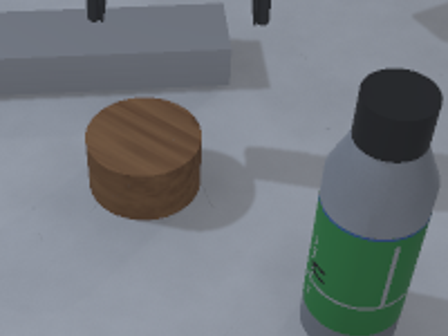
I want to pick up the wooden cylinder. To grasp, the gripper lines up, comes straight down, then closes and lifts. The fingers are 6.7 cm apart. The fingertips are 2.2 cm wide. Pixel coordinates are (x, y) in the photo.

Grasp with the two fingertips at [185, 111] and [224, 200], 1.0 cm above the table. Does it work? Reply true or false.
false
